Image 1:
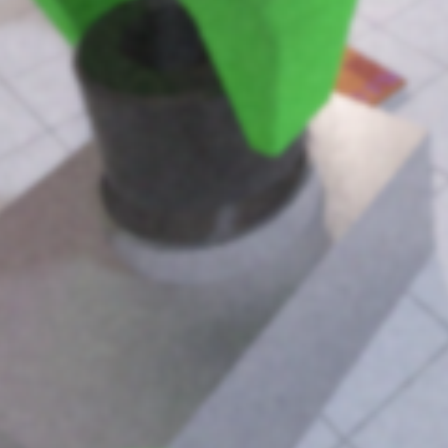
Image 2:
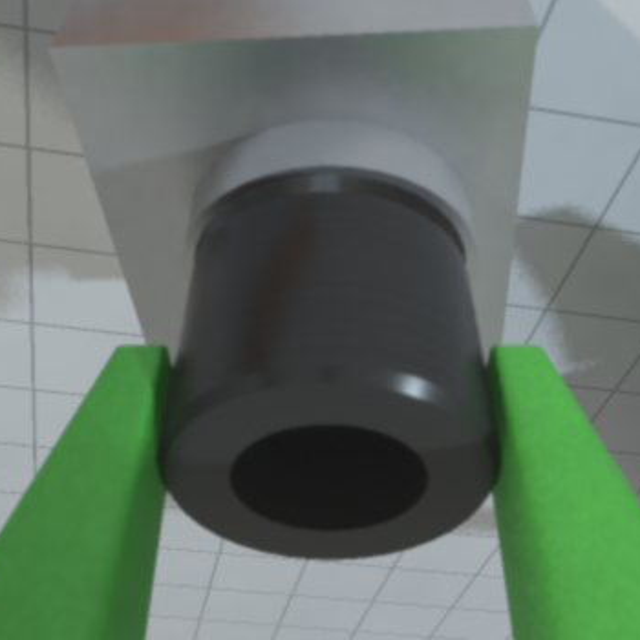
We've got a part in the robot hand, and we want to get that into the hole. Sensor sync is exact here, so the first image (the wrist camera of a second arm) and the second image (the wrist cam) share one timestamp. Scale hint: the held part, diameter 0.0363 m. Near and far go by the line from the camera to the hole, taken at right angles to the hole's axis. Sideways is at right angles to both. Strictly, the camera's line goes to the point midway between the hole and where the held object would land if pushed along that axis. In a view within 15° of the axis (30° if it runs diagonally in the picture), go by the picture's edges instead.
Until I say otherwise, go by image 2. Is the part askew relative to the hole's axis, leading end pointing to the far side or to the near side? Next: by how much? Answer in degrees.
3 degrees to the far side

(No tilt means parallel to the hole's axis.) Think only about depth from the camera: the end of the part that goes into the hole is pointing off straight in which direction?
Away from the camera

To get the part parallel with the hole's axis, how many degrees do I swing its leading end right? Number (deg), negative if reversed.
0

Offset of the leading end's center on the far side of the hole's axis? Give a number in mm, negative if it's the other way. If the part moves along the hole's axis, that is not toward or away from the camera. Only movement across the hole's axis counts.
-1.8

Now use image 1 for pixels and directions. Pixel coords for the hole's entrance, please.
[204, 163]

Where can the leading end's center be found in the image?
[206, 138]

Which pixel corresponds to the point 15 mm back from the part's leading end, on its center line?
[192, 71]

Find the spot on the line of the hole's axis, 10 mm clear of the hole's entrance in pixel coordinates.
[193, 122]

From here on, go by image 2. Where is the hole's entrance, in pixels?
[329, 269]

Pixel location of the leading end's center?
[329, 292]

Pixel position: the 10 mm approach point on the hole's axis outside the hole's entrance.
[329, 338]

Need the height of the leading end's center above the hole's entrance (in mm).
4.7

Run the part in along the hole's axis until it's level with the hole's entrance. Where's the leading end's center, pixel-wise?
[329, 261]

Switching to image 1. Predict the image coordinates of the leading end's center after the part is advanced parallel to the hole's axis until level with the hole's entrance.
[211, 157]
